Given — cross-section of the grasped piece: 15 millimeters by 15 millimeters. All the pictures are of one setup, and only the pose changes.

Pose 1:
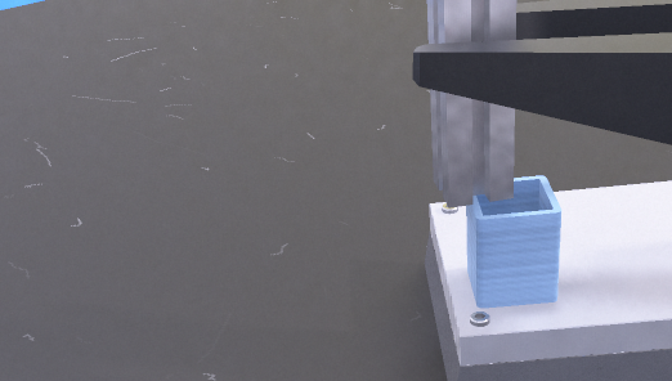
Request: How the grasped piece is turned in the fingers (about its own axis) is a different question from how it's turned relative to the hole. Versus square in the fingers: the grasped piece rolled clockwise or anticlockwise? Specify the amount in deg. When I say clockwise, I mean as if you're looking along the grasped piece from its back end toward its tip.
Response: anticlockwise, 26°
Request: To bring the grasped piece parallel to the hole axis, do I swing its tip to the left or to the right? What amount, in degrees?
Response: 0°
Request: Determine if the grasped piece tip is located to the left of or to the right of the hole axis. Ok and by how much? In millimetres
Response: left, 9 mm
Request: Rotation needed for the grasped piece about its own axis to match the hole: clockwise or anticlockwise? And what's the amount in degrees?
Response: clockwise, 8°

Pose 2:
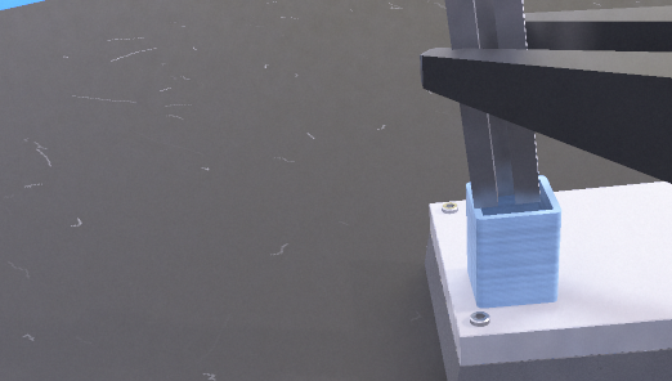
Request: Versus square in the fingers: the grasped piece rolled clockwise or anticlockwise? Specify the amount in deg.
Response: anticlockwise, 30°
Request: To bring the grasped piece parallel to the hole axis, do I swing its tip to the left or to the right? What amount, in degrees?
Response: left, 6°
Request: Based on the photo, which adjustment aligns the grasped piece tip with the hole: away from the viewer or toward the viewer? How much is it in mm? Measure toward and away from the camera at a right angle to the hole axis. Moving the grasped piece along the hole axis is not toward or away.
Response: toward, 1 mm
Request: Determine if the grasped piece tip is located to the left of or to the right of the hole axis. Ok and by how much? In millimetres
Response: left, 1 mm
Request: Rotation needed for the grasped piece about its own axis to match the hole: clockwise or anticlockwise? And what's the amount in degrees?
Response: anticlockwise, 10°

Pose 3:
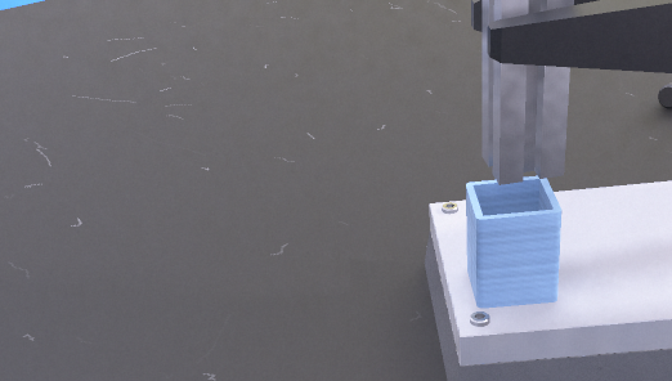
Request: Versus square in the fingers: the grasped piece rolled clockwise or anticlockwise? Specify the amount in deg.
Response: anticlockwise, 4°
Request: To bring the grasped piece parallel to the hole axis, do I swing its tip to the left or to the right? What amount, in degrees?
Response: 0°
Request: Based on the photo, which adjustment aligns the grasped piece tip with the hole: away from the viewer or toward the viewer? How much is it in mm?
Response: toward, 3 mm
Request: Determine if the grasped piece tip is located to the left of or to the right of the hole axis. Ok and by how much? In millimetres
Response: right, 2 mm
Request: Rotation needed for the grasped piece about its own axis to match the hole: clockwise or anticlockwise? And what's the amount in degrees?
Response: clockwise, 6°

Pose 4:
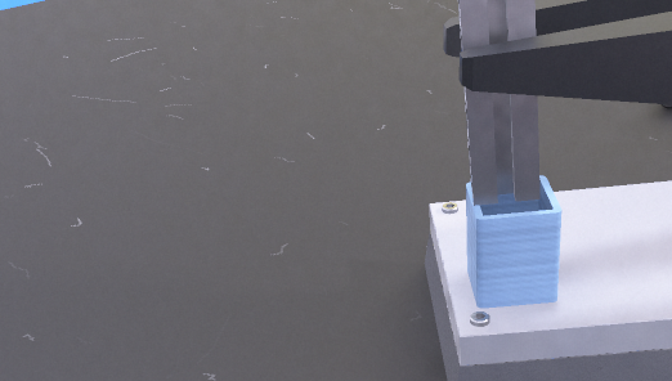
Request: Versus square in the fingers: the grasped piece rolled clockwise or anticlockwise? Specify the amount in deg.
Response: clockwise, 8°
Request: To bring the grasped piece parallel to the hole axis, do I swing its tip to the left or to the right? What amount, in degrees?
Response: left, 3°
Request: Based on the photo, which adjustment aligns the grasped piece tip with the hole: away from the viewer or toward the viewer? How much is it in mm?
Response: toward, 1 mm
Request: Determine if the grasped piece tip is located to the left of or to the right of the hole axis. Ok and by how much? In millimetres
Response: left, 2 mm
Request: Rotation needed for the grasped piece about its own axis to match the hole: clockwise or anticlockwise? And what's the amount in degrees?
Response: anticlockwise, 5°

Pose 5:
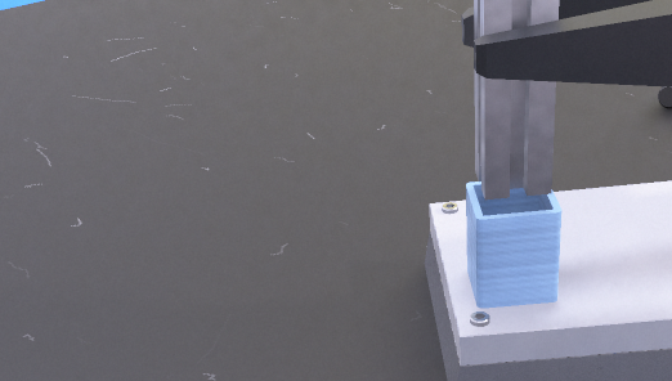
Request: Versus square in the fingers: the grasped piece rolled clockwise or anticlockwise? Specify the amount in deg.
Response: 0°
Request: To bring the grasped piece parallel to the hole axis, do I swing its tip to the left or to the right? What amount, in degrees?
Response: 0°
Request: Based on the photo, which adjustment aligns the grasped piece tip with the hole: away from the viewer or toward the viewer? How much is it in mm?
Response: 0 mm
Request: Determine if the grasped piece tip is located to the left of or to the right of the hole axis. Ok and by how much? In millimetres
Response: 0 mm
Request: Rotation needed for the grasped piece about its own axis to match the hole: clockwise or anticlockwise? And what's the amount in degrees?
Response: 0°

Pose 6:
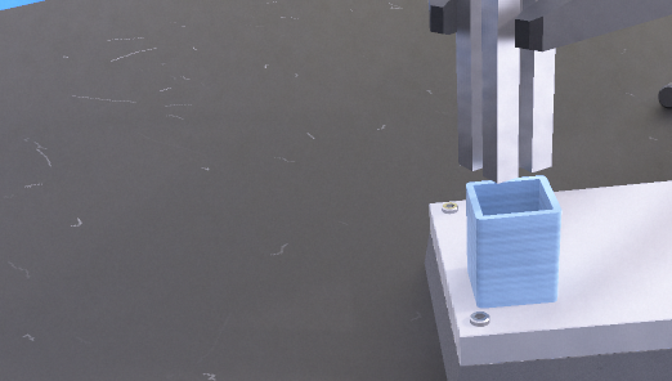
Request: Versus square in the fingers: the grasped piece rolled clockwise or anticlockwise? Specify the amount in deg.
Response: clockwise, 19°
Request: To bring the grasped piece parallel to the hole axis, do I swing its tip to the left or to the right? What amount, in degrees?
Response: 0°
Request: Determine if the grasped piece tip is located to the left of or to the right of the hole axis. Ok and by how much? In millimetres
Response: left, 2 mm
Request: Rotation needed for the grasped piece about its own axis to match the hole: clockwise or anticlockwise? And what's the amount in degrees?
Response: clockwise, 27°

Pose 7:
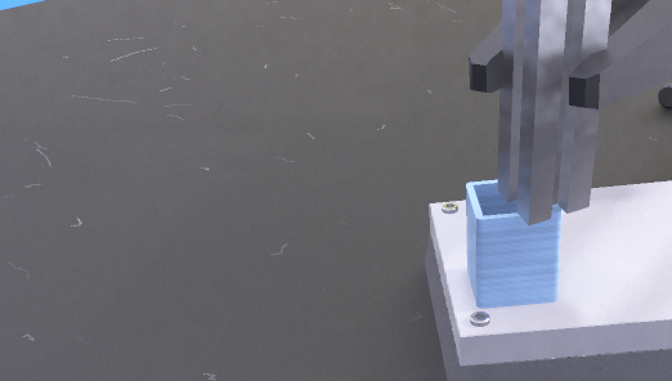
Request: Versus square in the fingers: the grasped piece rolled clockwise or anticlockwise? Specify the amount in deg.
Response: clockwise, 32°
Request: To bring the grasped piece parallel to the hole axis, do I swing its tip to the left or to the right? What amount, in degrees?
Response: right, 1°
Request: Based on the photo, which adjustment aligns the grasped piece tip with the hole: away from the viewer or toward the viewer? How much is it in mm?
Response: away, 5 mm
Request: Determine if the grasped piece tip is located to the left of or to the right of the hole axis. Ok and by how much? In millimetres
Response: right, 7 mm
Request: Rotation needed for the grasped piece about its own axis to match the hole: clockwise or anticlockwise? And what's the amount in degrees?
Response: clockwise, 18°

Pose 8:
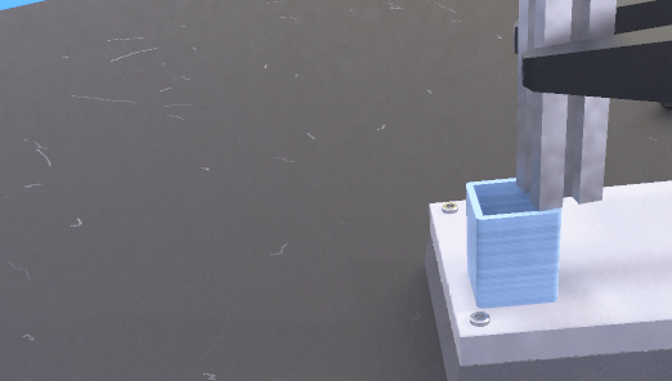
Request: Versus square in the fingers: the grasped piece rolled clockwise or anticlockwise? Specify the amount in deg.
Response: anticlockwise, 15°
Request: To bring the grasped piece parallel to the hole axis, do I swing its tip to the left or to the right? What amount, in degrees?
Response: 0°
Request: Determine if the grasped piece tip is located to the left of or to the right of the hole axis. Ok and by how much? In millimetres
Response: right, 10 mm
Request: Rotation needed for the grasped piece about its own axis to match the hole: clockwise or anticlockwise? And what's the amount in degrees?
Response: clockwise, 10°
